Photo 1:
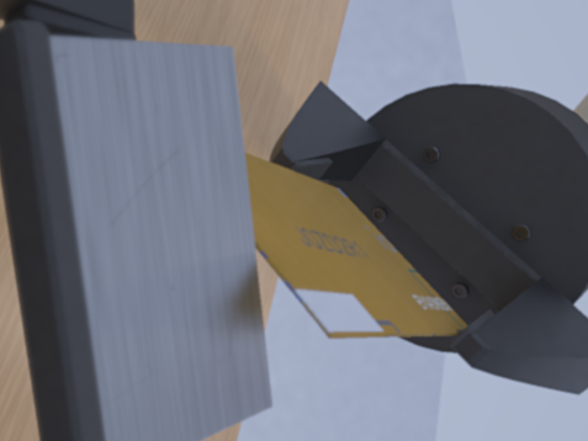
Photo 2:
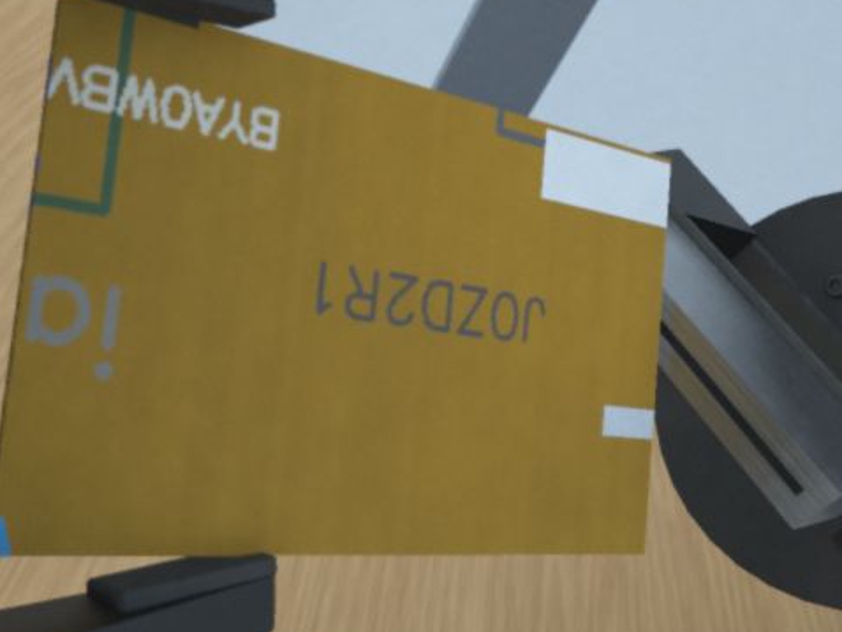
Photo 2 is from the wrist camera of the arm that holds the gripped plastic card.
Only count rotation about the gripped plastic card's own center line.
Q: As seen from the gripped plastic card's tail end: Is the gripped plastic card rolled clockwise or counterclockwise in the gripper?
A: Counterclockwise
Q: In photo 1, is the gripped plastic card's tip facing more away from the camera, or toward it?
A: Toward
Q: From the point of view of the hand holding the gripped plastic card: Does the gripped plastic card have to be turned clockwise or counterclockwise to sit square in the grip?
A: Clockwise
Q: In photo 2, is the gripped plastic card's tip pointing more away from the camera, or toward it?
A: Away
